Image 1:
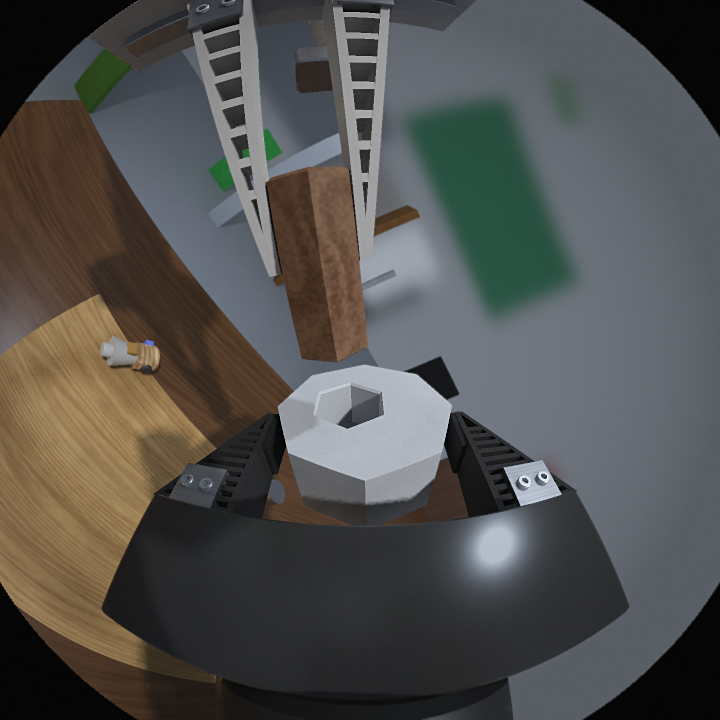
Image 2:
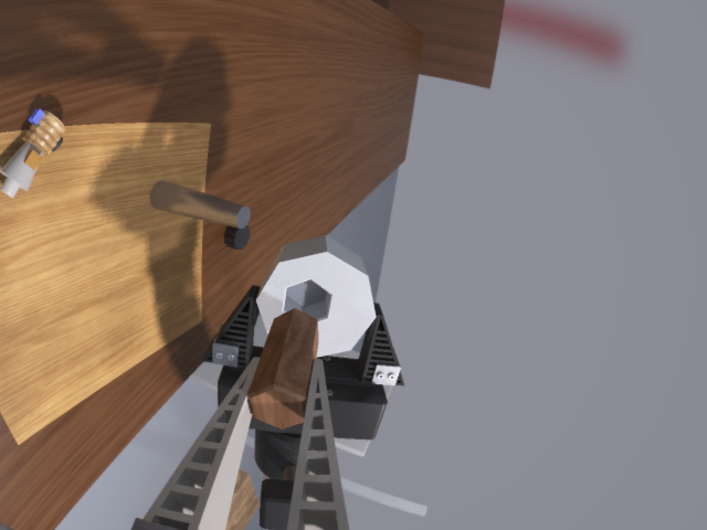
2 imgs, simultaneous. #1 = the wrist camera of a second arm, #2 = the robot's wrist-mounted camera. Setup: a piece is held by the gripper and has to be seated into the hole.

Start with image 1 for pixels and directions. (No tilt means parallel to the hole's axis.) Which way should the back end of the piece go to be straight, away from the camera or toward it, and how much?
Away from the camera, 4 degrees.
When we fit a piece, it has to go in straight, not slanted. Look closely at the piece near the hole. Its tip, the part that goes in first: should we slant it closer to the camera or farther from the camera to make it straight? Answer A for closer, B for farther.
A
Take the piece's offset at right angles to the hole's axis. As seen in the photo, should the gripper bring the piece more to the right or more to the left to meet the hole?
It should bring it more to the right.
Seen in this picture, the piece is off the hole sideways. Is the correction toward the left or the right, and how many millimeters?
Toward the right, 5 mm
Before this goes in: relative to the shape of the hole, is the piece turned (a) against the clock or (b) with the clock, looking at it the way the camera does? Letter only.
a
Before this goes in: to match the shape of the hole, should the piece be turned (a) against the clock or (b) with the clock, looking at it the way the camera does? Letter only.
b
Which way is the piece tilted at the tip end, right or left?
Right
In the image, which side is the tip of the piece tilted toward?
Right
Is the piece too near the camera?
Yes
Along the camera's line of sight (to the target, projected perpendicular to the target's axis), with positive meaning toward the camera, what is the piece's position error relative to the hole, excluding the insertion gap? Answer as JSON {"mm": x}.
{"mm": 2}
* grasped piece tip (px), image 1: [333, 346]
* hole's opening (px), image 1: [349, 402]
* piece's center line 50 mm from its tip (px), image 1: [310, 203]
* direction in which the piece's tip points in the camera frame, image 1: [0.10, 0.85, 0.52]
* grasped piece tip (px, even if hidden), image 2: [296, 328]
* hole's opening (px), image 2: [306, 303]
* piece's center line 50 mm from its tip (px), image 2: [281, 394]
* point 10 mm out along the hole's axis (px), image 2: [306, 310]
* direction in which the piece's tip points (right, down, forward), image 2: [0.00, -0.40, 0.92]
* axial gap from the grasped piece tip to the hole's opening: 27 mm
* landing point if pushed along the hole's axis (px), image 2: [298, 305]
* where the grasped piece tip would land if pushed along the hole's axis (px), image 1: [337, 406]
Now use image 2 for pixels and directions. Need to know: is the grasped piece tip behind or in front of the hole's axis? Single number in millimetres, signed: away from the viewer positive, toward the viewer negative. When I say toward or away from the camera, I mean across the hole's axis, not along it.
2
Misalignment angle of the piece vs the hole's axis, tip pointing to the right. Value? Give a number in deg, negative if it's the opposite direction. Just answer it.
5
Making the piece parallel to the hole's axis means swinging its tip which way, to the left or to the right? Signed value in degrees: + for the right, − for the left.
-5
